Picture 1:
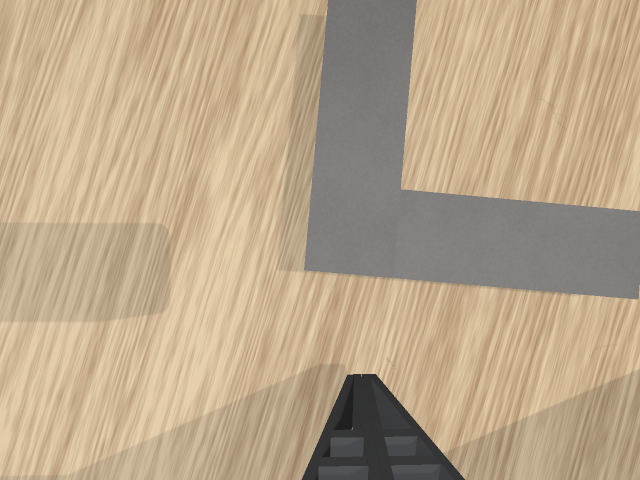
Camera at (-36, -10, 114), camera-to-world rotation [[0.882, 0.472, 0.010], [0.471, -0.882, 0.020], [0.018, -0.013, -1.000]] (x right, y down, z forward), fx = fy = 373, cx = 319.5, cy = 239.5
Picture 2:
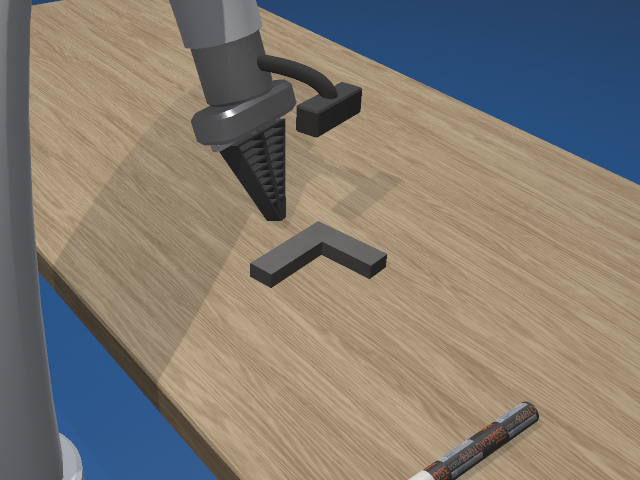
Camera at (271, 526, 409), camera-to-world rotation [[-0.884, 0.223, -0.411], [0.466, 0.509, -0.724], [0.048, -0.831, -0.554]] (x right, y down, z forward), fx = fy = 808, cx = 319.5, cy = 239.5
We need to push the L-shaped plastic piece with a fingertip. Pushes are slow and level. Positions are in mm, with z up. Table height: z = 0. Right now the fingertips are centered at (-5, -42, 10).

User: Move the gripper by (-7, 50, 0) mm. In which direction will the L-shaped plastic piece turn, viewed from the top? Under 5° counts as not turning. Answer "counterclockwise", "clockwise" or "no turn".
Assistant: no turn

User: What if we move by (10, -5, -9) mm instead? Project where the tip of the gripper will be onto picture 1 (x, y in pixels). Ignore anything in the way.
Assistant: (378, 417)
